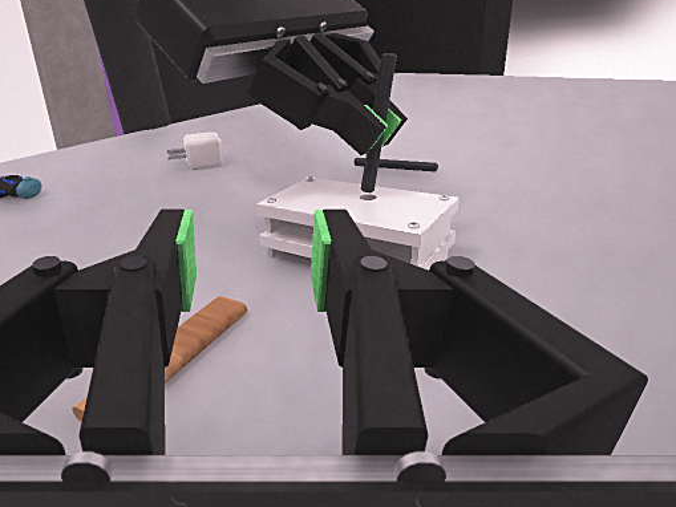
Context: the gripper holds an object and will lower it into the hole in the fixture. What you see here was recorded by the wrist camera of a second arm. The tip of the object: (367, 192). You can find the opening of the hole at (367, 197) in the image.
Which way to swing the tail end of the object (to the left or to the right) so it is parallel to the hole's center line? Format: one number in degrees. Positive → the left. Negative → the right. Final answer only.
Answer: 8
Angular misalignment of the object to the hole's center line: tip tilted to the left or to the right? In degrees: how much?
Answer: left, 8°
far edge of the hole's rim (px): (368, 194)
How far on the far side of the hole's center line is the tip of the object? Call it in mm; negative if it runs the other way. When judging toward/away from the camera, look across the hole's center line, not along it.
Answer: 0.3
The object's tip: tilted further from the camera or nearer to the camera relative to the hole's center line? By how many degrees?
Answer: nearer, 11°
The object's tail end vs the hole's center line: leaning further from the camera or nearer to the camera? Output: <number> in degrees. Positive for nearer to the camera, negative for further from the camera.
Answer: -11
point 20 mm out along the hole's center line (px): (368, 159)
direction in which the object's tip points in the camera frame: [-0.10, 0.96, 0.27]
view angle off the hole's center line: 70°
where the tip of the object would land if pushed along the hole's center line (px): (367, 197)
